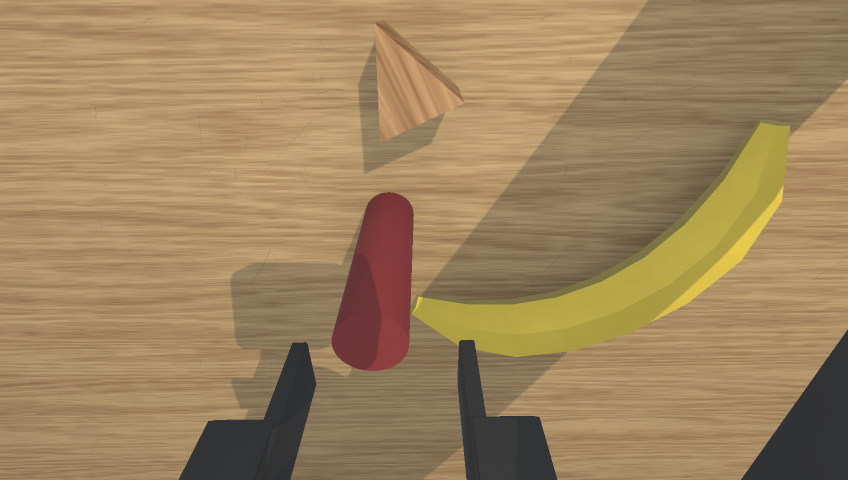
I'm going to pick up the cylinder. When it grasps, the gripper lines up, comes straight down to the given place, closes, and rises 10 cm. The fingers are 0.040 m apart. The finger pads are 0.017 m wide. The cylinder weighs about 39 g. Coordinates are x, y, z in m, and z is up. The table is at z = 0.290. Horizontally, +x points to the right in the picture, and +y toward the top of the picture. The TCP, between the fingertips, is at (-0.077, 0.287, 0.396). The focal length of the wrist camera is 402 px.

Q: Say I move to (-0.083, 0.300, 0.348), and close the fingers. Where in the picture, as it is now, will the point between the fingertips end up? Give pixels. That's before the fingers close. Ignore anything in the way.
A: (379, 235)

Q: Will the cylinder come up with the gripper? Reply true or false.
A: false

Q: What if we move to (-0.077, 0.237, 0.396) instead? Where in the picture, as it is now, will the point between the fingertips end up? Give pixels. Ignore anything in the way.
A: (392, 465)

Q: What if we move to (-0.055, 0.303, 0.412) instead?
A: (478, 365)

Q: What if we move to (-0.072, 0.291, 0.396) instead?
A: (403, 351)

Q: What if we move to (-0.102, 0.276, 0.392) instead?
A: (305, 380)

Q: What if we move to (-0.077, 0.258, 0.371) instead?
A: (394, 364)

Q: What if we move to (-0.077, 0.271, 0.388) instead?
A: (389, 379)

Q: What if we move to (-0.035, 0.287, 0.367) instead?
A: (516, 294)

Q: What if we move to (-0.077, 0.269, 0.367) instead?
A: (394, 334)
